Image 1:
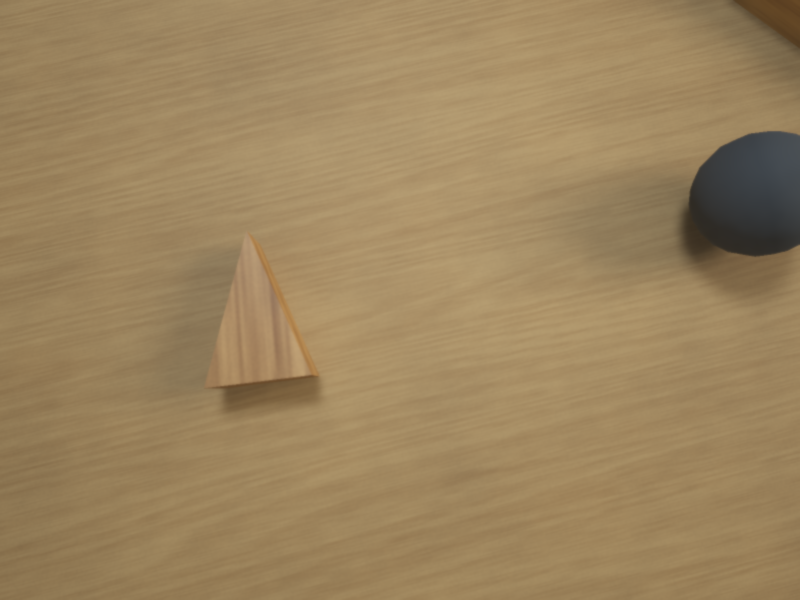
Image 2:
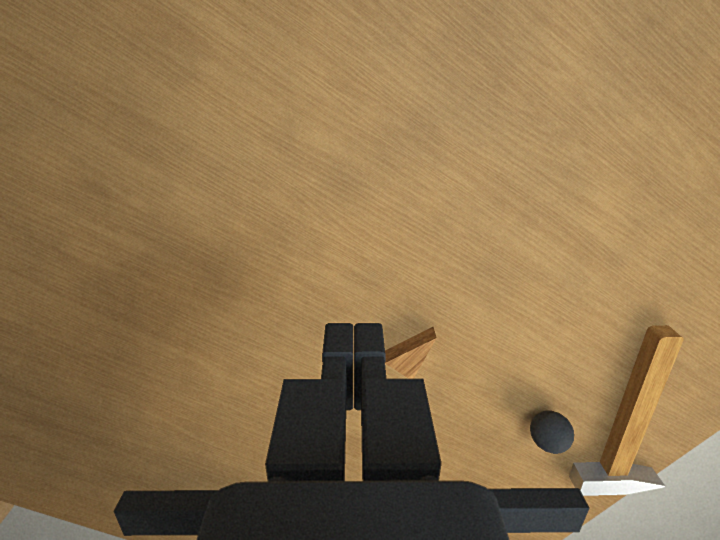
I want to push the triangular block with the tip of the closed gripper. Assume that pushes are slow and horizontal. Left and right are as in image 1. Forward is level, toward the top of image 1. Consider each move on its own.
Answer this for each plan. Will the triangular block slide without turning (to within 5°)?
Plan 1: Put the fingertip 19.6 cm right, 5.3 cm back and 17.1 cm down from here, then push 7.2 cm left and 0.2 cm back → No.
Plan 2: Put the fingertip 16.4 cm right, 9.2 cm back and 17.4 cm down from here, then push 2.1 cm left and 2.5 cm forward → No.
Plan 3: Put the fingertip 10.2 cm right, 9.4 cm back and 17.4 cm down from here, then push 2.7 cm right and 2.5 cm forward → No.
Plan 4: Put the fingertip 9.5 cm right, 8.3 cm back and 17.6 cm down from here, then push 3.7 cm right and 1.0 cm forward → No.
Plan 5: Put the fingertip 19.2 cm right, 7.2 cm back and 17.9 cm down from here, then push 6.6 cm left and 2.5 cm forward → No.
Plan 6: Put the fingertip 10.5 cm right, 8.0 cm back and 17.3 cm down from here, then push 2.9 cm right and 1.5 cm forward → No.
